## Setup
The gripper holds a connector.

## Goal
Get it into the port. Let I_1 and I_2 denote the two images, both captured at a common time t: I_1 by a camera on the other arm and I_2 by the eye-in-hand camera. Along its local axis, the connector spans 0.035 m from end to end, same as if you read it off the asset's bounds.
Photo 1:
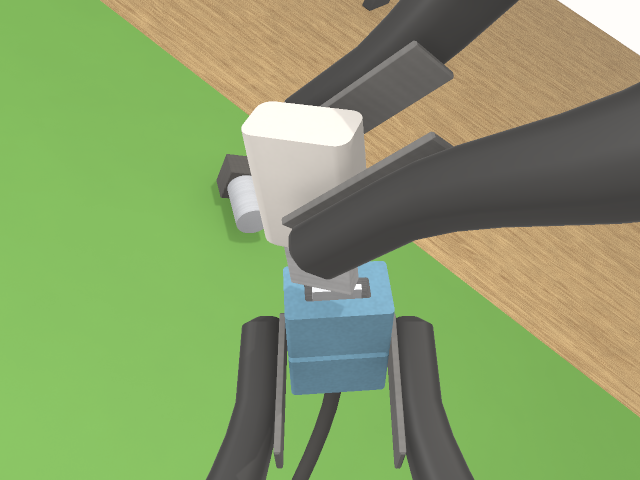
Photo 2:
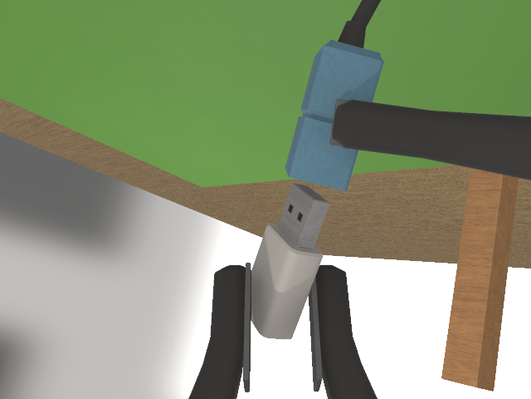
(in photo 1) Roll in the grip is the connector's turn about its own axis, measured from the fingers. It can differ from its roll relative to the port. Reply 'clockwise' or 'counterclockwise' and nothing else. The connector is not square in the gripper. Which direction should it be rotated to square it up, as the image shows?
counterclockwise

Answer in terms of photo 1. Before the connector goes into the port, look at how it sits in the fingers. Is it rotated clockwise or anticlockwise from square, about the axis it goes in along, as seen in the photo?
It's rotated clockwise from square.

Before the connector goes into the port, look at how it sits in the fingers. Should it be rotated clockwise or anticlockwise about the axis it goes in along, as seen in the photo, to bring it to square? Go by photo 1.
It should be rotated anticlockwise.

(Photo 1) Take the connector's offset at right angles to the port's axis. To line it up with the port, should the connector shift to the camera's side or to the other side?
the other side

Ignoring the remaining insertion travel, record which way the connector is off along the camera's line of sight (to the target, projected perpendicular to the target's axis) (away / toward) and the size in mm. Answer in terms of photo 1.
Toward, 1 mm

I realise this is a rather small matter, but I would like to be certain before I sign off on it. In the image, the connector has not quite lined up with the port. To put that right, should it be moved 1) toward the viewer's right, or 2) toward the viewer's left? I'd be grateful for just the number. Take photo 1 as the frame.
1

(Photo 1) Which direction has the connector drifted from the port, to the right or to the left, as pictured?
It has drifted to the left.

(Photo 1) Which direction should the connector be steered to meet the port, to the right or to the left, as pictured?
It should be steered to the right.

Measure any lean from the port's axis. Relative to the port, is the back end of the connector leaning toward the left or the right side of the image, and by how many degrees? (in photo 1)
Toward the left side, 5.5 degrees

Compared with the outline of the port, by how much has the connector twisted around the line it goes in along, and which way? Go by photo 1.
Clockwise, 24.4°.

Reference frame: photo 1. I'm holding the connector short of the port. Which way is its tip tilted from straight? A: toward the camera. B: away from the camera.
A

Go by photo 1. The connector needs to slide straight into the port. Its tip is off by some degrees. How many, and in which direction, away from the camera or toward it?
3.1 degrees, toward the camera.
